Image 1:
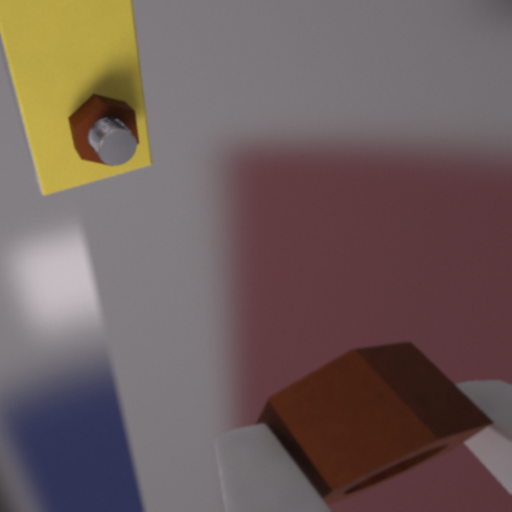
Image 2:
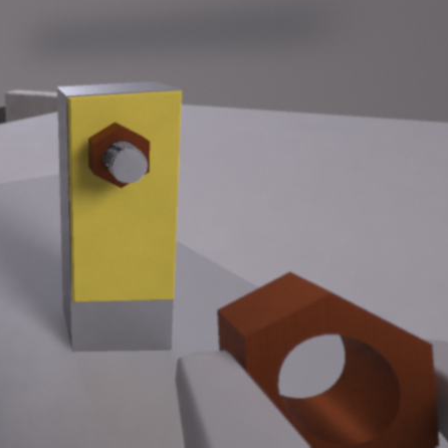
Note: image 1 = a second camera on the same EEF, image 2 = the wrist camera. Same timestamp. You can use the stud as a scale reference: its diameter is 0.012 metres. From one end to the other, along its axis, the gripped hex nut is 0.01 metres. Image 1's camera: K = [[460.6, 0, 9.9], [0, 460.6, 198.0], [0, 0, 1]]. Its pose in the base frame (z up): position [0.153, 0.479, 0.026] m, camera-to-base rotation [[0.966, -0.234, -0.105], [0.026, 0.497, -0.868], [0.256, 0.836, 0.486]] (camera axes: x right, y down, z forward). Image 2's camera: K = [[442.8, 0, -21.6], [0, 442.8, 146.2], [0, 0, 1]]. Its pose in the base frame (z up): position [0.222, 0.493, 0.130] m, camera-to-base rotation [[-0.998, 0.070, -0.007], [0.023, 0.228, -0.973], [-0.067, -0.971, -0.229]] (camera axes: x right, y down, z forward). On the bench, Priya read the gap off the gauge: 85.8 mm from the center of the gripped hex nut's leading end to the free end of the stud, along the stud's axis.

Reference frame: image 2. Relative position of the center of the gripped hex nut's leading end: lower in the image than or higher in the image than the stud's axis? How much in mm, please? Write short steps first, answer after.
Leading end at (293, 351), stud at (129, 166)
Gap along the axis ≈ 85.8 mm
Pushed straight on, it lands at (128, 172)
Its miss has a component of 5.8 px toward the bottom of the picture
Scale that way ≈ 2.96 px/mm
Offset = 5.8 / 2.96 = 2.0 mm
Answer: Lower, 2.0 mm
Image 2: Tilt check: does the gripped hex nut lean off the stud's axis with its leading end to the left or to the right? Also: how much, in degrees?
Right, 8 deg
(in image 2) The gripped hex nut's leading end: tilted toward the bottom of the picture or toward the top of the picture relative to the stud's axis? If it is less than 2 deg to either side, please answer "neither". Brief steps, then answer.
Leading end at (293, 351)
10 mm back along its center line: (337, 388)
If it were straight, that would be at (347, 410)
The difference has a component of 19.2 px toward the top of the picture
At about 7.41 px/mm, that's 19.2 / 7.41 = 2.6 mm
Its rear end leans asin(2.6 / 10) = 15° that way, so its leading end points toward the bottom of the picture
Answer: Down
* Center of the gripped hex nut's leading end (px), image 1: (325, 386)
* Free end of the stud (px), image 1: (118, 148)
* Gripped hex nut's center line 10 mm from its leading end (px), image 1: (392, 468)
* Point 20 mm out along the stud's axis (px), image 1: (142, 178)
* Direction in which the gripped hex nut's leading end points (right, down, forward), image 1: [-0.28, -0.65, 0.71]
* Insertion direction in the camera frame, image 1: [-0.11, -0.48, 0.87]
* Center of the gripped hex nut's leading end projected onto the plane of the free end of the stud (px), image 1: (118, 142)
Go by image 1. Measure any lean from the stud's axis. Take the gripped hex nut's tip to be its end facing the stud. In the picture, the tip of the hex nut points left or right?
left
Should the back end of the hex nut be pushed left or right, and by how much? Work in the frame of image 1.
Left, 10°
